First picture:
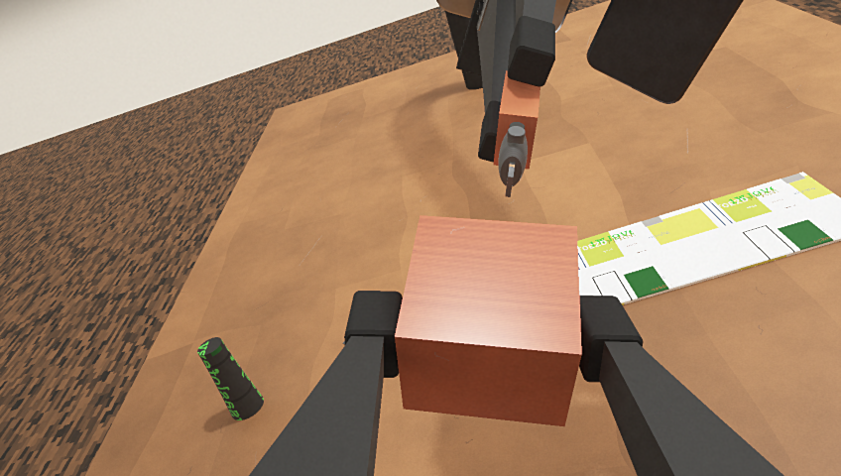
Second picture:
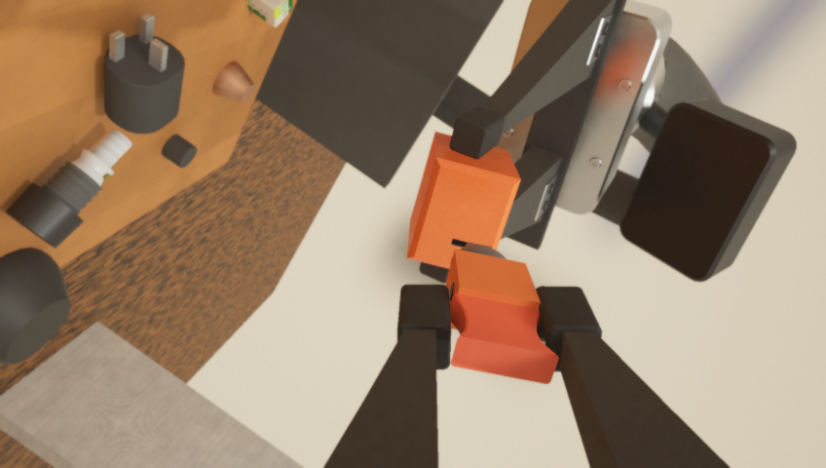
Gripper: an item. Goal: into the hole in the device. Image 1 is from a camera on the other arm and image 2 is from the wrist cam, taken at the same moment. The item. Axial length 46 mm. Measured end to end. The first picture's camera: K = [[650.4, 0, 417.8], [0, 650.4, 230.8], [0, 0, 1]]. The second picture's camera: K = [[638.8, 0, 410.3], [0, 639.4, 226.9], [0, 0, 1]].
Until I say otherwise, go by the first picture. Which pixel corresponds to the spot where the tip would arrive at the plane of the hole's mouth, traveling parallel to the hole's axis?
(504, 247)
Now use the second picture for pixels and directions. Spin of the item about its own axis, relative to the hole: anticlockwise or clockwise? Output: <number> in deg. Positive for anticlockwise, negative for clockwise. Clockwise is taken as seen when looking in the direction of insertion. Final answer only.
3
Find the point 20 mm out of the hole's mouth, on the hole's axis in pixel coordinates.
(468, 280)
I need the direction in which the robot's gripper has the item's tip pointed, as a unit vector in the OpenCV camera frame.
[0.02, -0.34, 0.94]
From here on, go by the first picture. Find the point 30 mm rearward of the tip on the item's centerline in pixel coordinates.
(519, 103)
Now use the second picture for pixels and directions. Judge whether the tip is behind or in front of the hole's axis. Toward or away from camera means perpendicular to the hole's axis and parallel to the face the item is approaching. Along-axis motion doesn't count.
in front
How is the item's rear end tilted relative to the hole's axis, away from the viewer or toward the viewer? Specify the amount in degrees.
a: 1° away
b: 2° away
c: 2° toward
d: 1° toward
c
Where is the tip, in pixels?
(478, 246)
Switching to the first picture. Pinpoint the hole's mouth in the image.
(465, 245)
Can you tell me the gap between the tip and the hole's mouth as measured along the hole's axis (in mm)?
16.9 mm
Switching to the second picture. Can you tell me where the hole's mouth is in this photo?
(463, 244)
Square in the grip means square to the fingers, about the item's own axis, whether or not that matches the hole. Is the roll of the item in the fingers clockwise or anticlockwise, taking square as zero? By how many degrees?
clockwise, 12°
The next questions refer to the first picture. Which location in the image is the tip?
(509, 187)
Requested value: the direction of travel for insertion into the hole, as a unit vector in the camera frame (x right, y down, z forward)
[-0.14, 0.70, -0.69]
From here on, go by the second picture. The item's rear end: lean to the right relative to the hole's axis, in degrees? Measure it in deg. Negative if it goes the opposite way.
1
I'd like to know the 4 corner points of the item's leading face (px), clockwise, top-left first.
(466, 241), (491, 246), (490, 251), (465, 246)
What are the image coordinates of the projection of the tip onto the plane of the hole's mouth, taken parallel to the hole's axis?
(473, 218)
